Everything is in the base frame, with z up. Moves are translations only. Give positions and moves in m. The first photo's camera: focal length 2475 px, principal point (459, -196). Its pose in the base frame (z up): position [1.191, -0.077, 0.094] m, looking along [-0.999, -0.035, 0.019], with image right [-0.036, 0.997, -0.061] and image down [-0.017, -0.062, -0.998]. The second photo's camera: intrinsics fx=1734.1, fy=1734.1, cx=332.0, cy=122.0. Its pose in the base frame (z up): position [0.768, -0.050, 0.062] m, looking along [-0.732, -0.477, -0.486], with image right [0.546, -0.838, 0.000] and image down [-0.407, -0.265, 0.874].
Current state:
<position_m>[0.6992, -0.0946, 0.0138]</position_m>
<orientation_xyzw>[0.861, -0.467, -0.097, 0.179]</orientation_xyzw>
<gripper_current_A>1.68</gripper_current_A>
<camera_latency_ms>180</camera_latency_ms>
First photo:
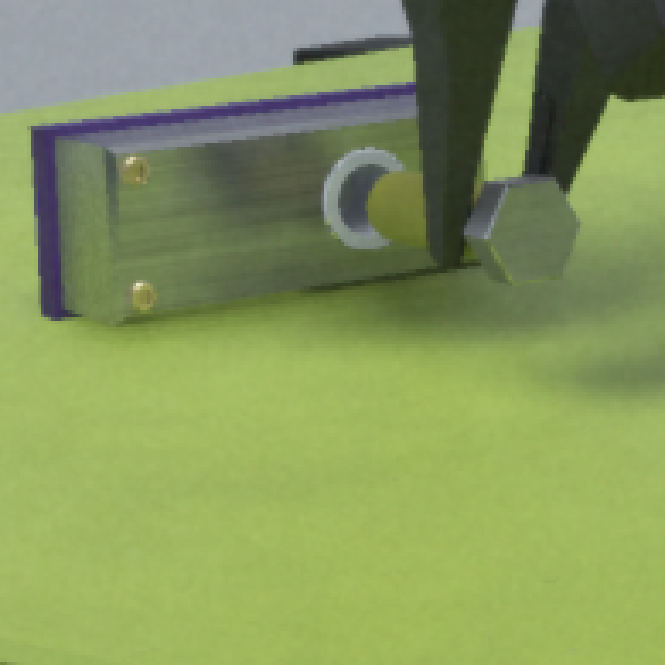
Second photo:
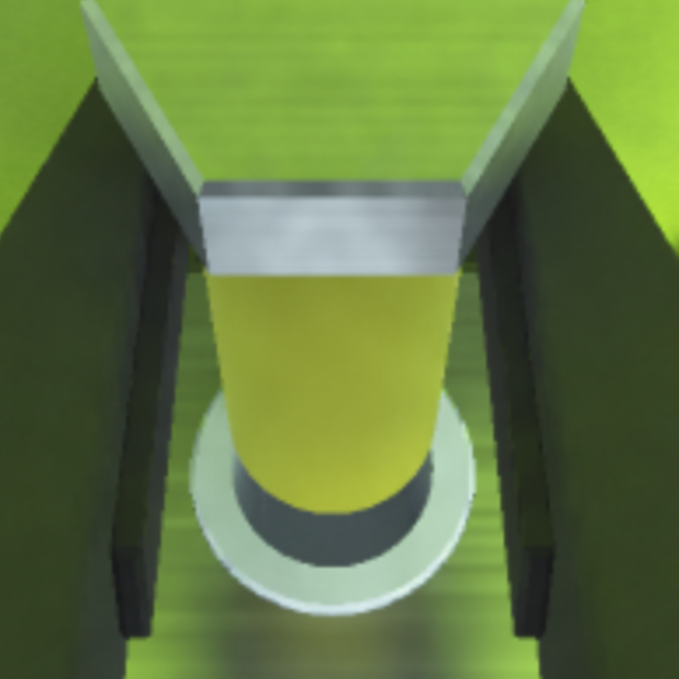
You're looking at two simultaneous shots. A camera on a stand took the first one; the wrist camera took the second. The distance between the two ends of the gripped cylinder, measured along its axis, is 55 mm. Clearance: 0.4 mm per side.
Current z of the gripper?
0.0138
